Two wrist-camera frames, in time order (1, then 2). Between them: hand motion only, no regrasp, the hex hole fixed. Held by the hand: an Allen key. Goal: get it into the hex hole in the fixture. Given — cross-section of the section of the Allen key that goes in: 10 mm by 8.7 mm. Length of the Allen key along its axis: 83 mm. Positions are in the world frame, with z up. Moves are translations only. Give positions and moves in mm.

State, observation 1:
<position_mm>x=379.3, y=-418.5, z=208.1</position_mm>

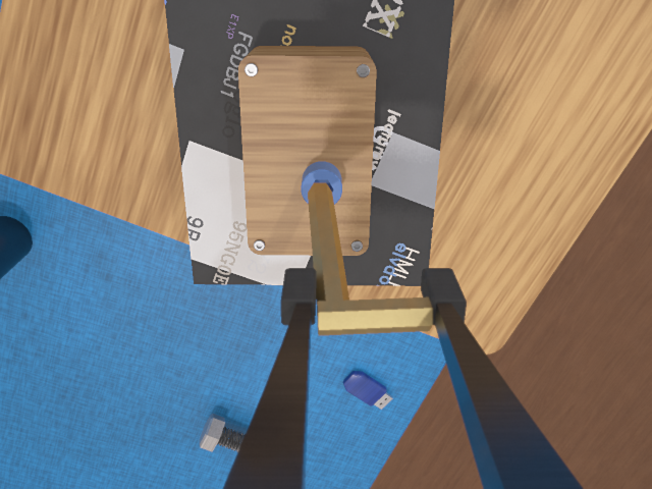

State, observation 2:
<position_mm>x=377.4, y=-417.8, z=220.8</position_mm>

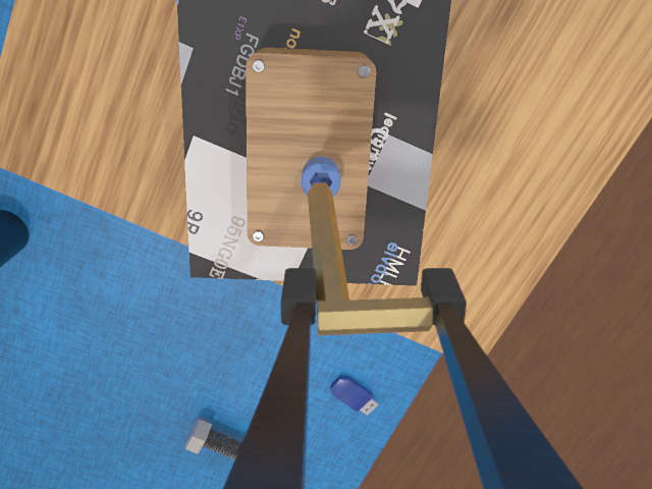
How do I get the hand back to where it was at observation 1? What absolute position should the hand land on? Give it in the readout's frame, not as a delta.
x=379.3, y=-418.5, z=208.1
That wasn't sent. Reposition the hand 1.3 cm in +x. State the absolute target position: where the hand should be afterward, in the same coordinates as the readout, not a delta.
x=390.4, y=-417.8, z=220.8
